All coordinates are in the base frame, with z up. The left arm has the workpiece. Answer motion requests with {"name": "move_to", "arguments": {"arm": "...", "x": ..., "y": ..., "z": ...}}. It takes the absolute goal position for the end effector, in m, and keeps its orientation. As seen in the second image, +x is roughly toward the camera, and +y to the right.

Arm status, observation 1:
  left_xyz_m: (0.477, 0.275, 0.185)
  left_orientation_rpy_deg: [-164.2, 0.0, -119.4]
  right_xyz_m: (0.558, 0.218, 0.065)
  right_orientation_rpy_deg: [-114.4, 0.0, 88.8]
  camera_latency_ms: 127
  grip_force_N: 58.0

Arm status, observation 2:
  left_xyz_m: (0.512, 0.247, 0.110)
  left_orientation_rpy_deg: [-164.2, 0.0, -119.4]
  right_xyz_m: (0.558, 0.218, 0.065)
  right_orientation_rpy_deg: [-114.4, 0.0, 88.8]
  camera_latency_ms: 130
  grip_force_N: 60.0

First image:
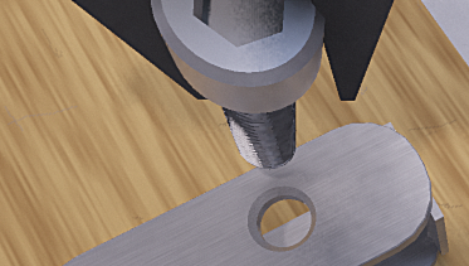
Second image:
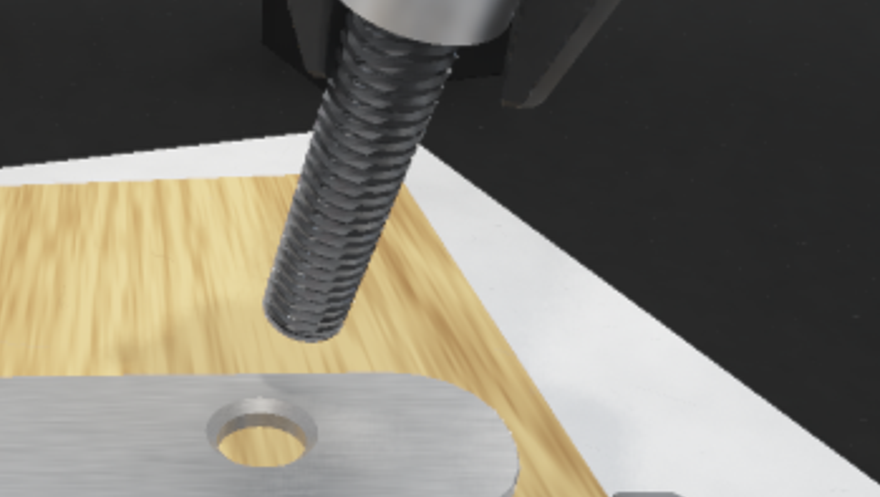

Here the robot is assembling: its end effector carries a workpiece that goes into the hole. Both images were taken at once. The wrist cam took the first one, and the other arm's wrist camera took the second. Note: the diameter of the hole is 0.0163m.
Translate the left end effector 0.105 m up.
{"name": "move_to", "arguments": {"arm": "left", "x": 0.512, "y": 0.247, "z": 0.215}}

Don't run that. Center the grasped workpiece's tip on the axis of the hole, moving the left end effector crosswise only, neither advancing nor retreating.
{"name": "move_to", "arguments": {"arm": "left", "x": 0.526, "y": 0.239, "z": 0.110}}
